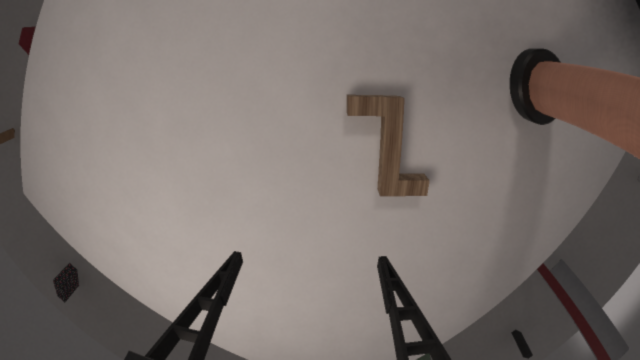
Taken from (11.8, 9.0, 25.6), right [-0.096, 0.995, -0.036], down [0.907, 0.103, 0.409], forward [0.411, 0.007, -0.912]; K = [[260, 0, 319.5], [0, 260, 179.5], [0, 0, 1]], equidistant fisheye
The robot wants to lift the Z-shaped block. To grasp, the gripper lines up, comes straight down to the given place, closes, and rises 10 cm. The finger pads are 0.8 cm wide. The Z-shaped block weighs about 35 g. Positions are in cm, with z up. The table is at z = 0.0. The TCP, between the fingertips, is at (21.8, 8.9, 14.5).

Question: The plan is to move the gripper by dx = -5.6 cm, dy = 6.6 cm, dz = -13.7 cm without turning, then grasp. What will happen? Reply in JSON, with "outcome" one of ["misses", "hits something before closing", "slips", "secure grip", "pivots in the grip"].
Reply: {"outcome": "secure grip"}

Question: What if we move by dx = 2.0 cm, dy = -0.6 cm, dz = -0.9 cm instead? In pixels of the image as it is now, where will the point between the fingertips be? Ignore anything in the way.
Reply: (298, 274)

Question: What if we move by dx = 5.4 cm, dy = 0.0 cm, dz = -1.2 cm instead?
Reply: (304, 303)
